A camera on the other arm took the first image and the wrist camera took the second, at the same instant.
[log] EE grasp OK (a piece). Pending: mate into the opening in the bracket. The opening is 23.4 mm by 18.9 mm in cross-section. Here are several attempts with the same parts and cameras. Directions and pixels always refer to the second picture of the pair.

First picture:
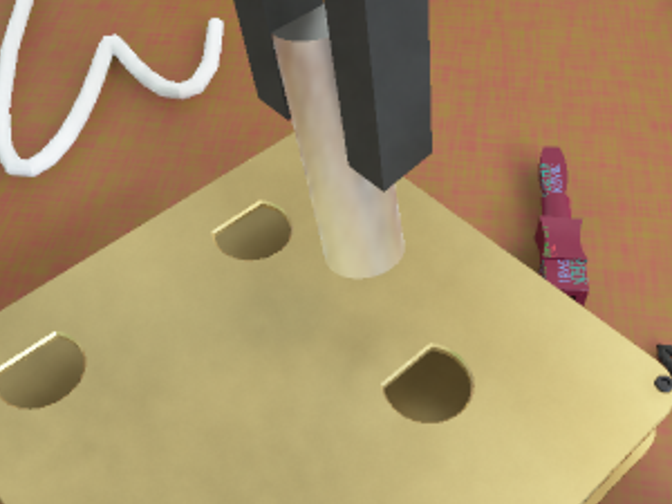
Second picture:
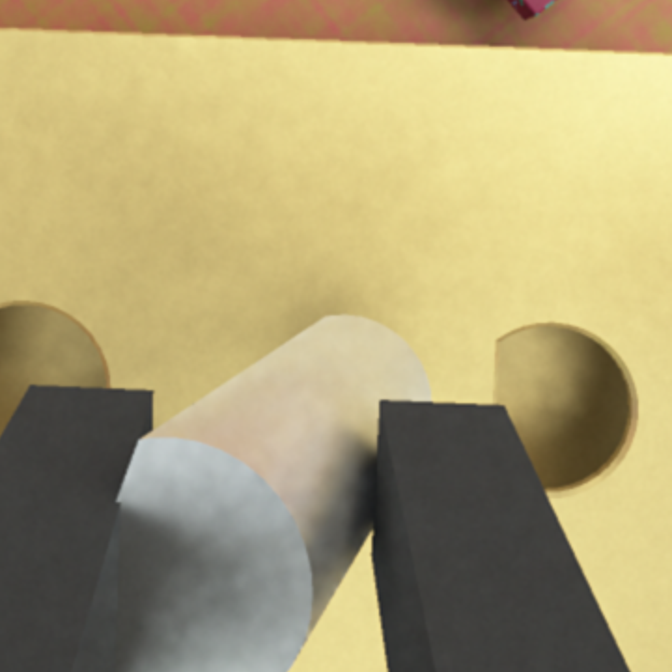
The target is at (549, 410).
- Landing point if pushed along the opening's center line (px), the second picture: (336, 365)
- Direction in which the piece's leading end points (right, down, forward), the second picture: [0.26, -0.04, 0.96]
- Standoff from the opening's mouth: 23.3 mm

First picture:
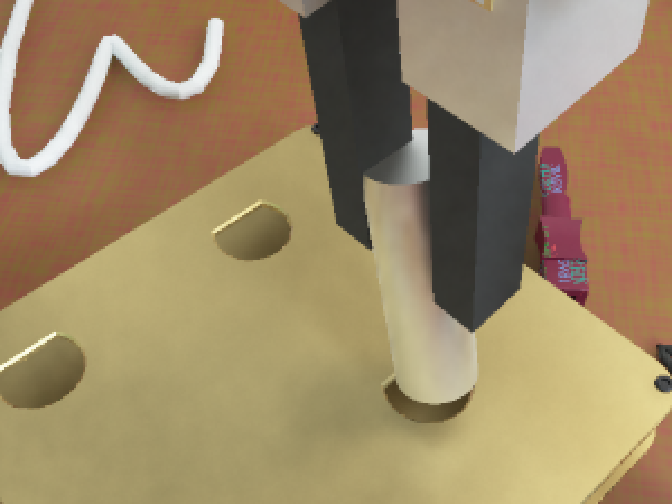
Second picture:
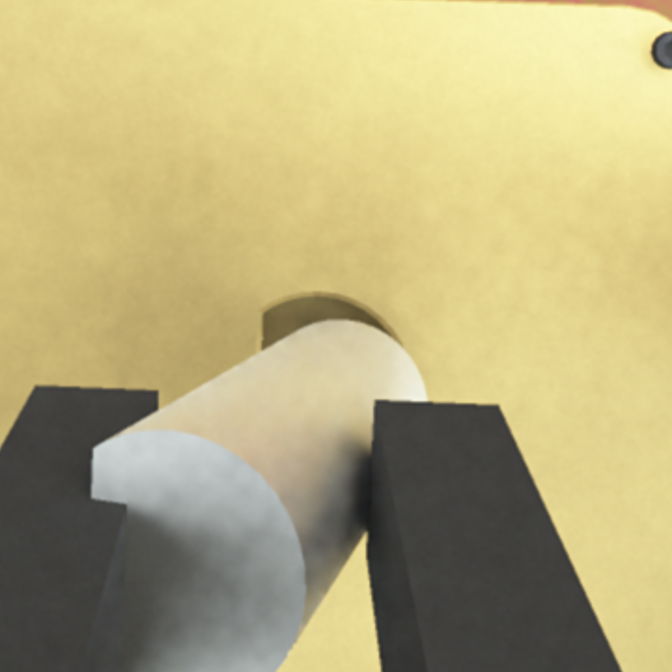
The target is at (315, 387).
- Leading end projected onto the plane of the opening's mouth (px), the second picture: (337, 391)
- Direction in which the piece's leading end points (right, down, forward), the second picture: [0.26, -0.02, 0.97]
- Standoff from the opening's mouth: 8.5 mm

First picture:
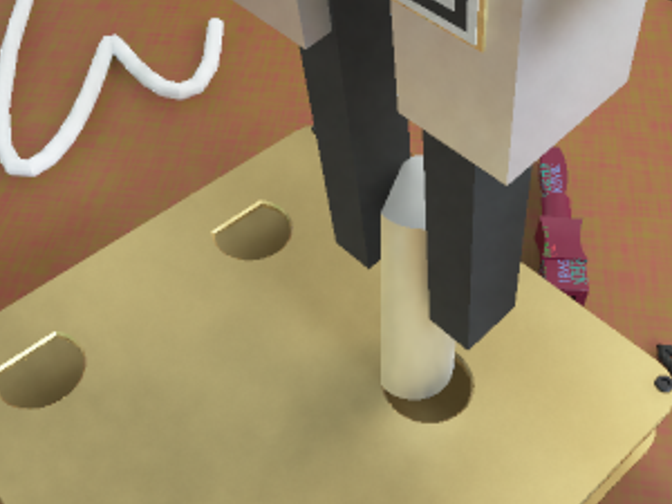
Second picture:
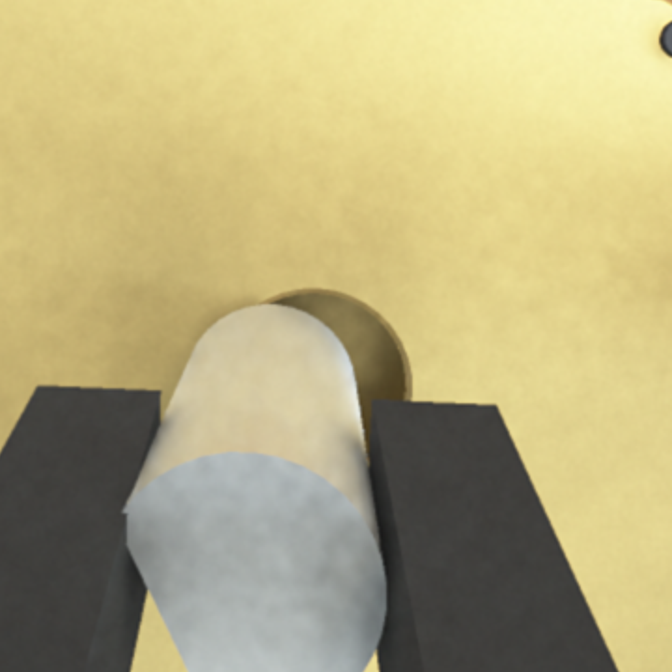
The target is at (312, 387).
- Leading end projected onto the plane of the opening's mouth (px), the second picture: (269, 386)
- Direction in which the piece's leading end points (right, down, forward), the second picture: [0.04, -0.07, 1.00]
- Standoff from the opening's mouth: 2.0 mm

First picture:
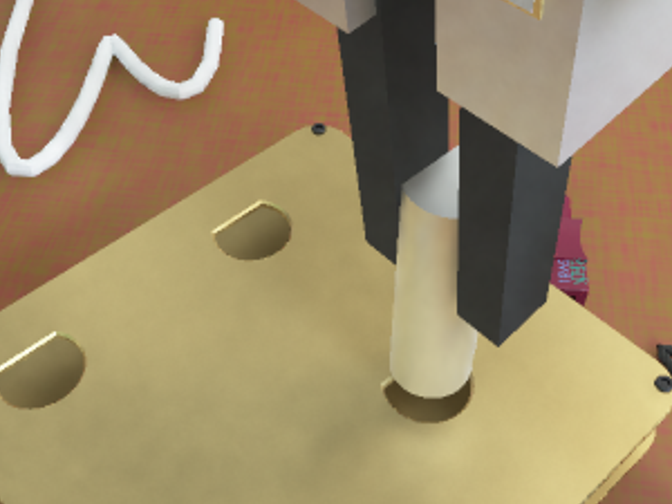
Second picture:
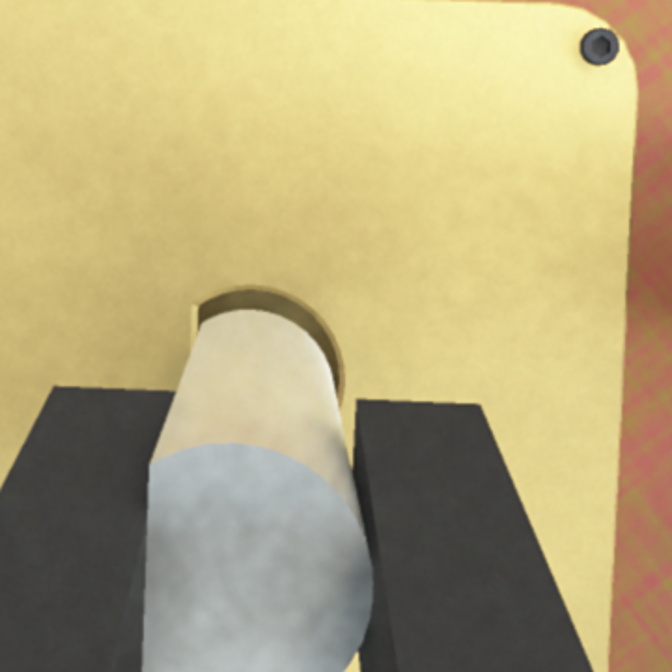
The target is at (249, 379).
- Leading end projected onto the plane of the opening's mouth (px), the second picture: (249, 379)
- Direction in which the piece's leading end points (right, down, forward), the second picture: [0.02, -0.05, 1.00]
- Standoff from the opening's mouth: 9.5 mm
